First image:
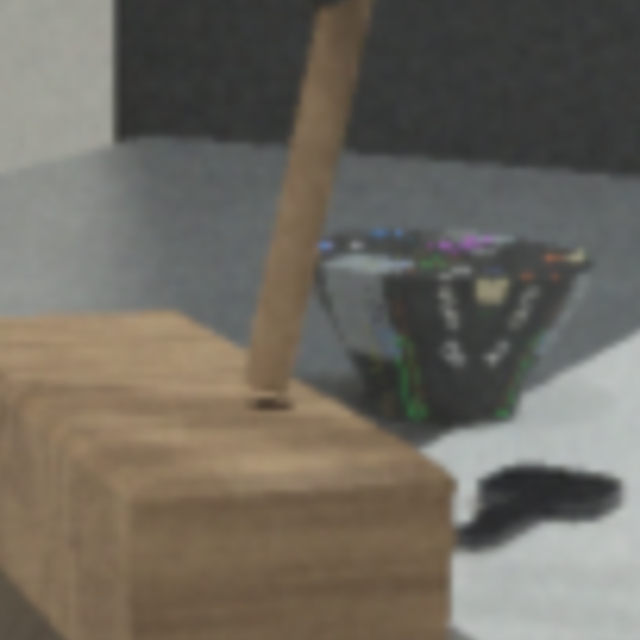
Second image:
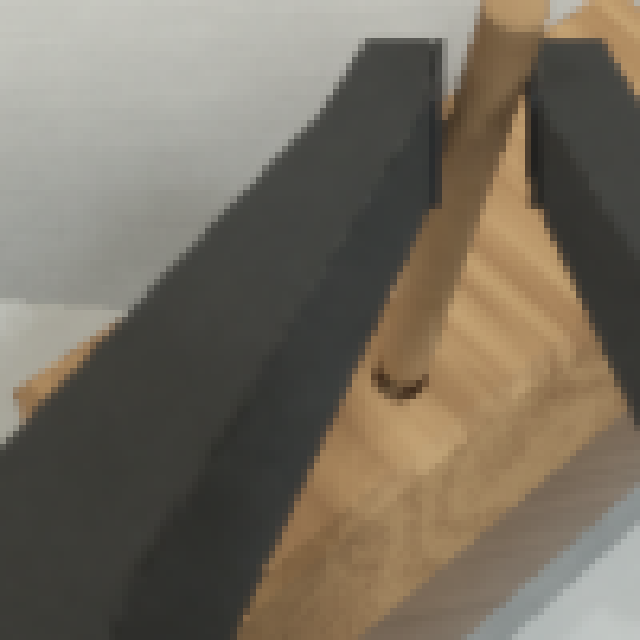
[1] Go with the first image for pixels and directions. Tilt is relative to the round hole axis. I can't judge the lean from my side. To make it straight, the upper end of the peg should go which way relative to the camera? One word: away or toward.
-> toward

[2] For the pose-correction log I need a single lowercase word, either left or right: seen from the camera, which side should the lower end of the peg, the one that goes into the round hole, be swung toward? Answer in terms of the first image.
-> right

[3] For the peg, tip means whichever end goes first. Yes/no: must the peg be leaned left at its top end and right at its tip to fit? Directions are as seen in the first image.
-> yes

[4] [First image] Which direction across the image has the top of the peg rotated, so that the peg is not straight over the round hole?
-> Right
